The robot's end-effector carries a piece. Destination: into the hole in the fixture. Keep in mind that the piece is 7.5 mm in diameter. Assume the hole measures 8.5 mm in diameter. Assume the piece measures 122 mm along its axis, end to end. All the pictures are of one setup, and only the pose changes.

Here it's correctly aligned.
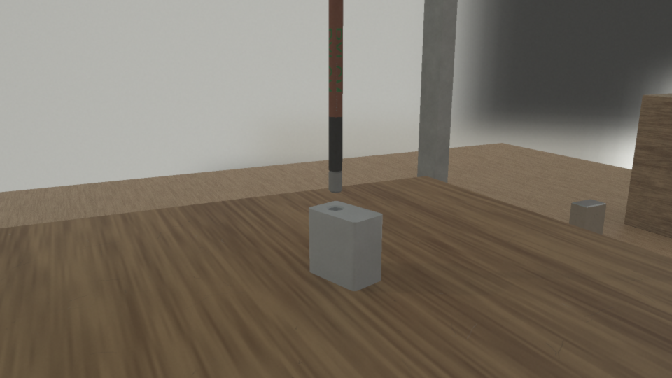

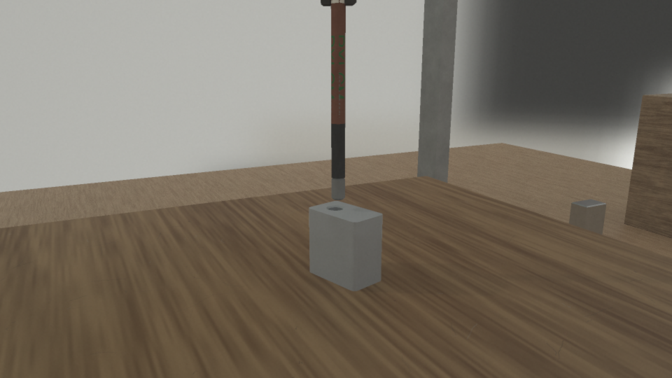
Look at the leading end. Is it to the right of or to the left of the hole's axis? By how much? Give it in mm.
1.5 mm right

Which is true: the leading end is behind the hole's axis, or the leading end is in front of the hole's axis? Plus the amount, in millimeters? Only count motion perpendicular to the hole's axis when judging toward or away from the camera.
2.6 mm in front

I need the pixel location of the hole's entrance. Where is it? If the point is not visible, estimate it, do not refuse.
[335, 207]

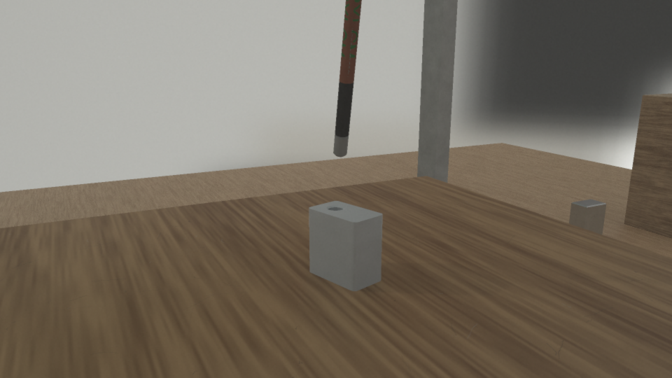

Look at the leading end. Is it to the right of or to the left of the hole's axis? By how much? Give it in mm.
2.4 mm right

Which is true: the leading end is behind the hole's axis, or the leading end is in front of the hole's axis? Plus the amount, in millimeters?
0.9 mm behind

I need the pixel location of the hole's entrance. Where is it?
[335, 207]

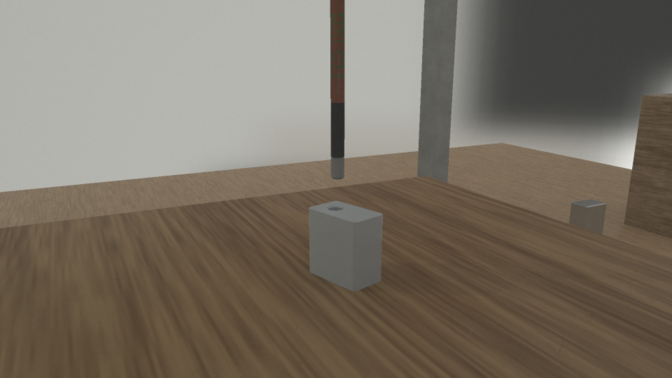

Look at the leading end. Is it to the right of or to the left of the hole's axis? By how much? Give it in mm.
1.2 mm right

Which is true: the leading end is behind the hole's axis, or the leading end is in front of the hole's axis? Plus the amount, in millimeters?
1.1 mm behind

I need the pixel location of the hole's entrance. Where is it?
[335, 207]

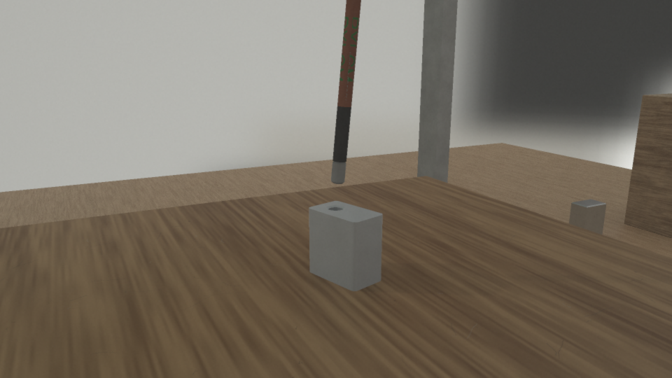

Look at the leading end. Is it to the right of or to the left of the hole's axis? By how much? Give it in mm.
1.1 mm right

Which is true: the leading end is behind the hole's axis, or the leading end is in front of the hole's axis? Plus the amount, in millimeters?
2.7 mm in front

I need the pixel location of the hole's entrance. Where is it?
[335, 207]

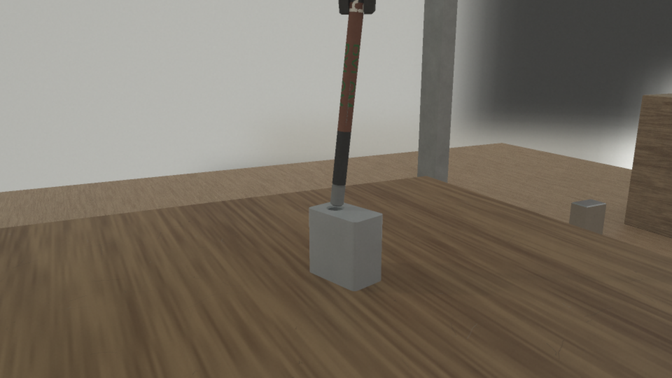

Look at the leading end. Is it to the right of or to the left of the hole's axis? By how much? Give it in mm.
0.7 mm right

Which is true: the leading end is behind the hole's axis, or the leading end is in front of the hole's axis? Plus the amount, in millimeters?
1.2 mm in front

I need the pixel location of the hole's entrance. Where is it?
[335, 207]

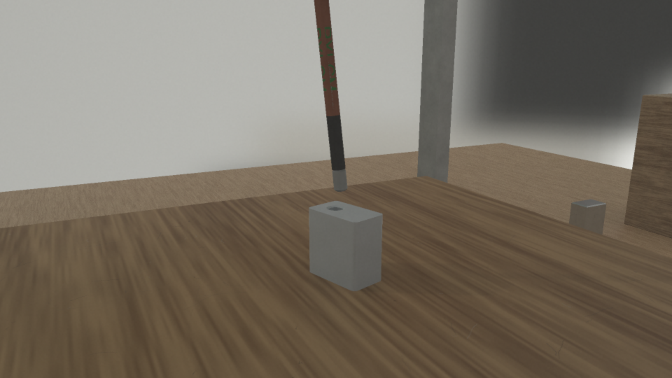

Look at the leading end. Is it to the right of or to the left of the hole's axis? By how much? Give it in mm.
3.0 mm right

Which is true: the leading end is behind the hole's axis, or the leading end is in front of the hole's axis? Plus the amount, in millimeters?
1.0 mm in front

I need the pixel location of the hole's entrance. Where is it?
[335, 207]

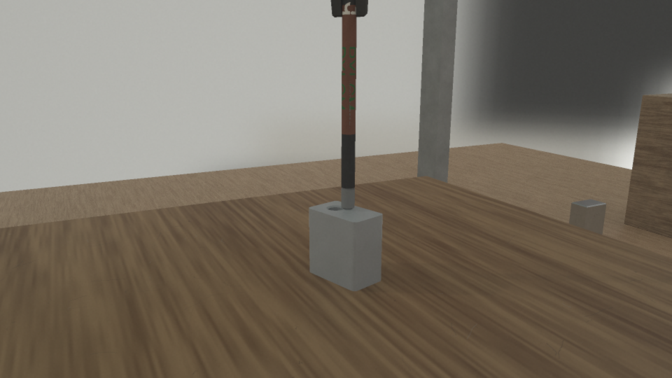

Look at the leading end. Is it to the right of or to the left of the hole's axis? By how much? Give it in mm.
6.9 mm right

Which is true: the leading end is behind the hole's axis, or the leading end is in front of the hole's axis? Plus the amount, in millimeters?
2.1 mm in front

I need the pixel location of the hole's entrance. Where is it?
[335, 207]
